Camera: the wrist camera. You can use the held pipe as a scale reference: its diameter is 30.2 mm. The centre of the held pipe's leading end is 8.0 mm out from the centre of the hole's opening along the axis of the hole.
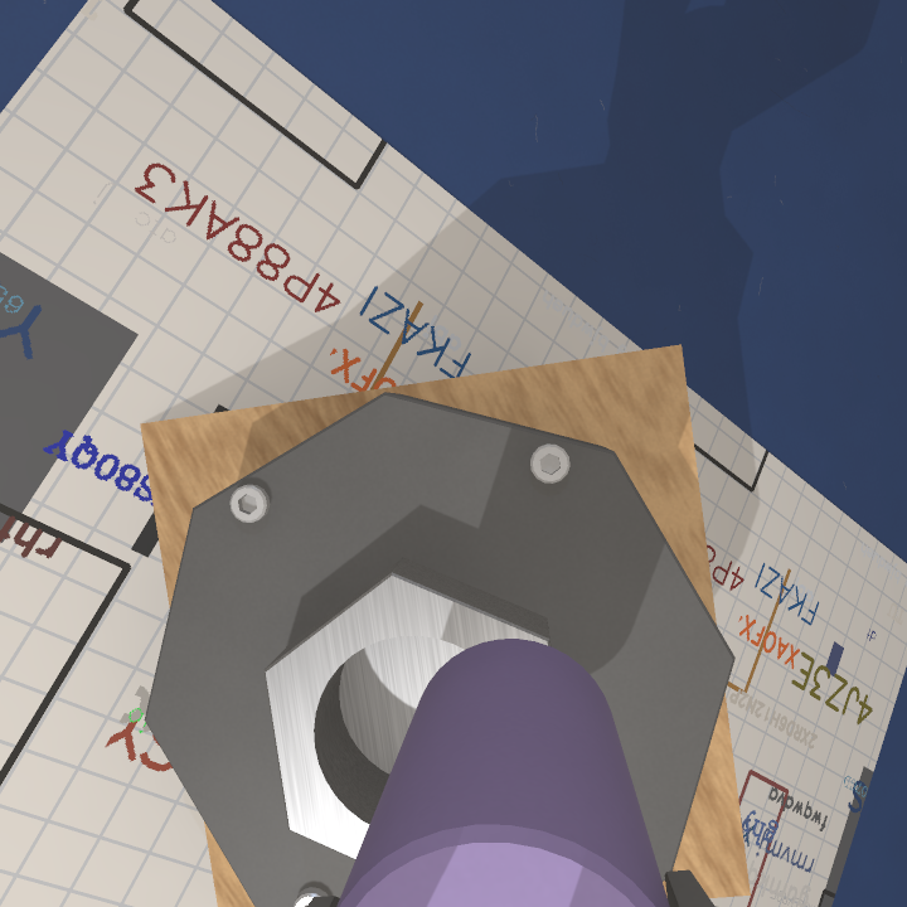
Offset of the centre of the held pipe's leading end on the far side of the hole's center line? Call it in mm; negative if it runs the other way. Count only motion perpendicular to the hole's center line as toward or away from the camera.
-6.8
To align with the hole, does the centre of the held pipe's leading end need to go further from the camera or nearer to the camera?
Further
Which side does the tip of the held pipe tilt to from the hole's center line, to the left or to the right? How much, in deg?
Right, 1°
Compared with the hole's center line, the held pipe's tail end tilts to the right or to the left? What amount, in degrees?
Left, 1°
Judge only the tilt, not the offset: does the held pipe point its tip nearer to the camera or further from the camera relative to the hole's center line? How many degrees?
Further, 2°
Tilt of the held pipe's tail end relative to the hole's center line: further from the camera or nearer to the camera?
Nearer
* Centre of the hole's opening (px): (415, 737)
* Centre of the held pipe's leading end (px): (513, 738)
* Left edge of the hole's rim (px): (315, 717)
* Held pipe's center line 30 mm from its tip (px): (508, 852)
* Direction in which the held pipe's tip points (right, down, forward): [0.10, -0.03, 0.99]
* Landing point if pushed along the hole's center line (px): (513, 716)
